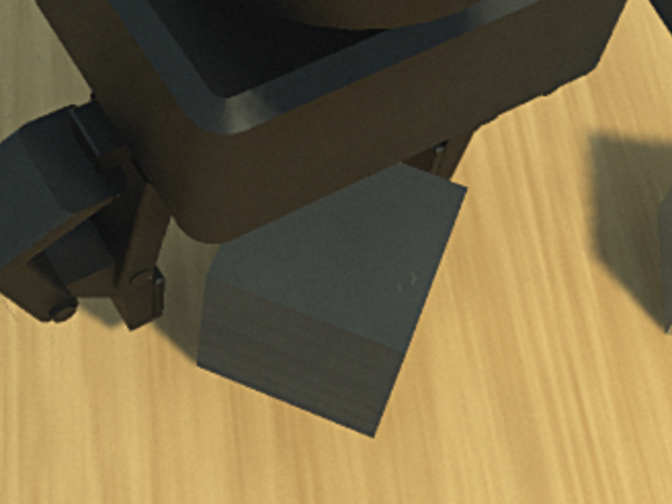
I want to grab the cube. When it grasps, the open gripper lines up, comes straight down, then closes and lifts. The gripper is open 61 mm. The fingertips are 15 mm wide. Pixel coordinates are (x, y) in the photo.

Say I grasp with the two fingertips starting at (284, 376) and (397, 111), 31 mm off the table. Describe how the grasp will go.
It's held firmly, and lifts cleanly.
